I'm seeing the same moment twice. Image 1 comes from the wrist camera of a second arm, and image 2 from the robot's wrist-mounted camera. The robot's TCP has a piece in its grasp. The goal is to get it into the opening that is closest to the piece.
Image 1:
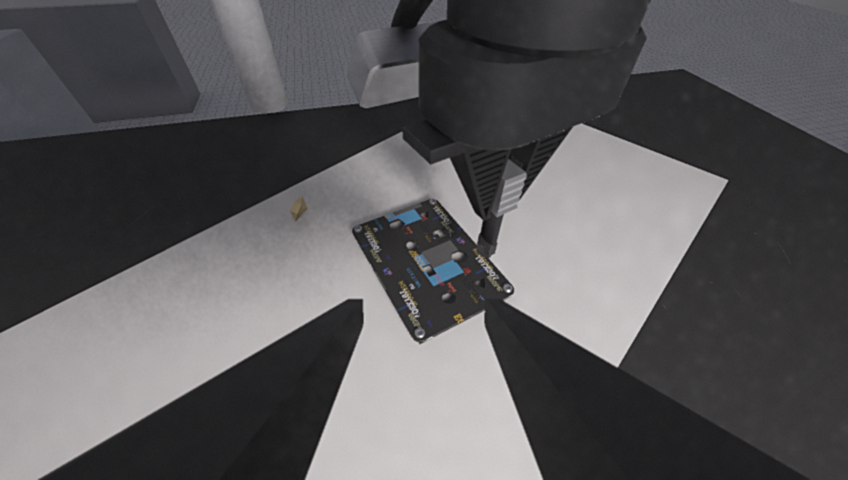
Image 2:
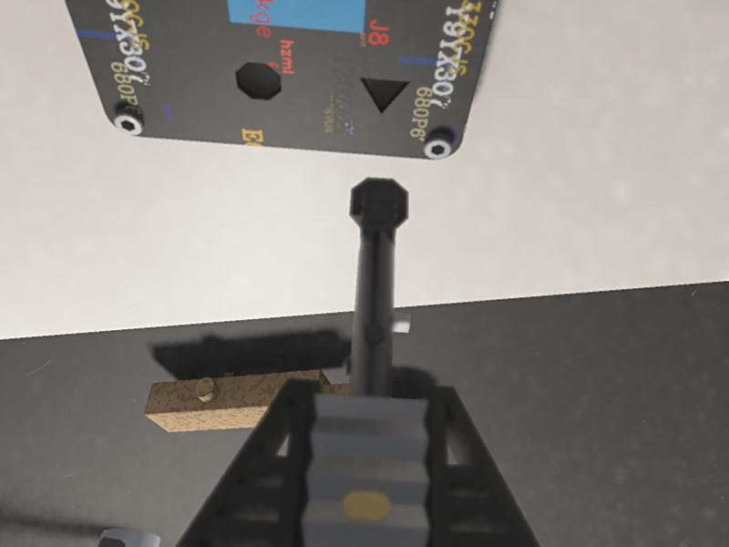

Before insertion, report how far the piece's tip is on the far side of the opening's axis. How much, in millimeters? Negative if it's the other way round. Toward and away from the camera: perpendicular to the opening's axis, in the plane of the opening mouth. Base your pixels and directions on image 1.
+1.4
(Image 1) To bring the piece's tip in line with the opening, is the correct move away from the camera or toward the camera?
Toward
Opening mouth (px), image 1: (480, 282)
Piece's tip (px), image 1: (484, 255)
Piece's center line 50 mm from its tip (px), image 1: (497, 196)
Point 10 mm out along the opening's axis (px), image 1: (482, 274)
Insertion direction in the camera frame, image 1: [-0.01, 0.67, 0.74]
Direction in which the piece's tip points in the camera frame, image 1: [-0.01, 0.67, 0.74]
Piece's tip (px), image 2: (380, 182)
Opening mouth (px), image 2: (383, 91)
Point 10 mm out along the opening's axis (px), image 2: (382, 124)
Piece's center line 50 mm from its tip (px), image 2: (367, 455)
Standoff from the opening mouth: 27.7 mm
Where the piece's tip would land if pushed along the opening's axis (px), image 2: (384, 84)
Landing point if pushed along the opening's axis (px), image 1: (478, 280)
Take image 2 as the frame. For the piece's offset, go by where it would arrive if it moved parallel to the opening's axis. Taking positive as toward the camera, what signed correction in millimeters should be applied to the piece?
-2.0 mm
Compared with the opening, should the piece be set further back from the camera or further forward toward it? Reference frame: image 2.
Further back
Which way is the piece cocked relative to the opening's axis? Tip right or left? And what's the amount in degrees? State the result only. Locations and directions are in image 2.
0 degrees
